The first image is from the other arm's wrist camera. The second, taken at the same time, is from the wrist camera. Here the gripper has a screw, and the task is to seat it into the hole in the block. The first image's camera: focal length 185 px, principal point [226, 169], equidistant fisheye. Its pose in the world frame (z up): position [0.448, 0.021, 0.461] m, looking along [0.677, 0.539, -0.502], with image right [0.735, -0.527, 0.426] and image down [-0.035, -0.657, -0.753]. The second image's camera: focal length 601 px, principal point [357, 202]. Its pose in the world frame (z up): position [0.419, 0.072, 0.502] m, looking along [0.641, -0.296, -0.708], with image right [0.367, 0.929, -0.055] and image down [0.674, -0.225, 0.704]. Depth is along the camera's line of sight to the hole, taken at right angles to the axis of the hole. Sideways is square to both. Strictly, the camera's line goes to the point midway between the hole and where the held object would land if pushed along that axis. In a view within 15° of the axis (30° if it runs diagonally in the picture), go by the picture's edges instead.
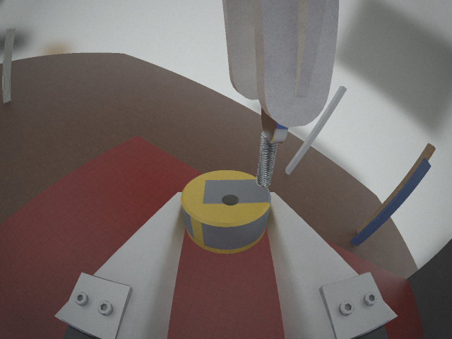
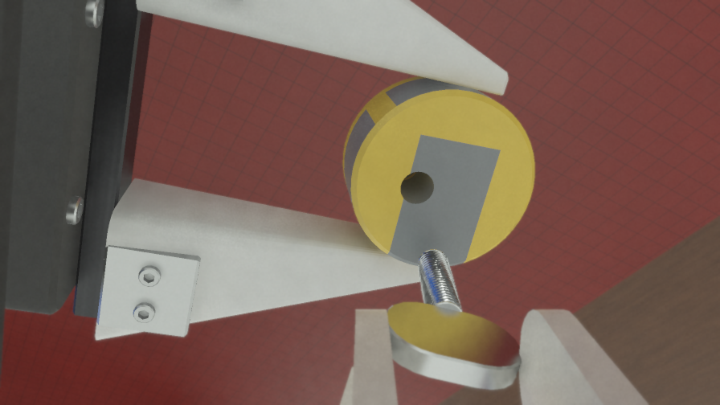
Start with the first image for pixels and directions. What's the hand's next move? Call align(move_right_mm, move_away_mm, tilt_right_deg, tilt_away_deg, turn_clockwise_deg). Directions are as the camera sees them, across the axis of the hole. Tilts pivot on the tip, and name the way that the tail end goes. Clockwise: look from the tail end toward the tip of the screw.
align(-12.0, -8.0, -1, 9, 0)
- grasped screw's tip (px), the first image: [263, 182]
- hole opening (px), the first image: [230, 199]
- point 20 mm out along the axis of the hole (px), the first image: [231, 150]
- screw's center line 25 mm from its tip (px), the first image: [271, 123]
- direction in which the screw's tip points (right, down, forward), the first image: [0.01, 0.78, 0.62]
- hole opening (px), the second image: [417, 187]
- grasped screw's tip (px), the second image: [432, 262]
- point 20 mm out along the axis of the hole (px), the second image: [444, 230]
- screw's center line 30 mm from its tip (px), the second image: [451, 348]
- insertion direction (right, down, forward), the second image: [-0.12, -0.36, 0.92]
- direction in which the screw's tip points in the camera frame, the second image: [0.03, -0.32, 0.95]
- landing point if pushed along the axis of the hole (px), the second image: [428, 254]
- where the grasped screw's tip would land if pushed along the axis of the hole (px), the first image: [262, 189]
